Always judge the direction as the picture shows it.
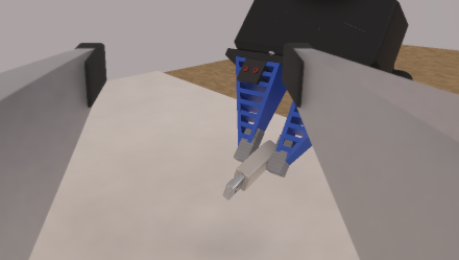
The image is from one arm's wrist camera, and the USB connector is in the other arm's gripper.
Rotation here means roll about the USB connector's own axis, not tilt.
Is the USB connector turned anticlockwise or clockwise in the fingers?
Clockwise

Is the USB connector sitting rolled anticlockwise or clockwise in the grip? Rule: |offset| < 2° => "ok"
Clockwise
